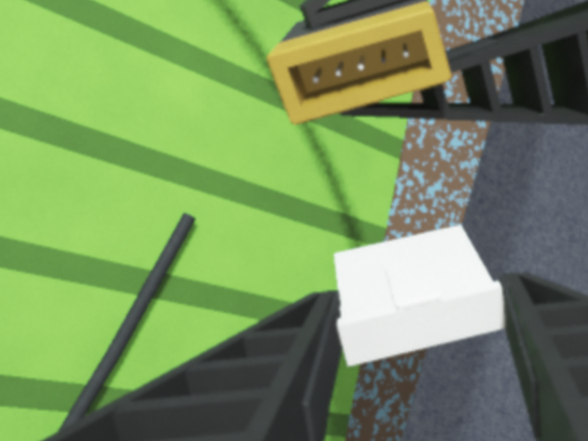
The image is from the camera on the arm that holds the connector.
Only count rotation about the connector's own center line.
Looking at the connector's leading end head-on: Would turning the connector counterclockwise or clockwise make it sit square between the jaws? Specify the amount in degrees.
Counterclockwise, 5.0°

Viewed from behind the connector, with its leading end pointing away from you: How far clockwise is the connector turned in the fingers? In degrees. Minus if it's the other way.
-5.0
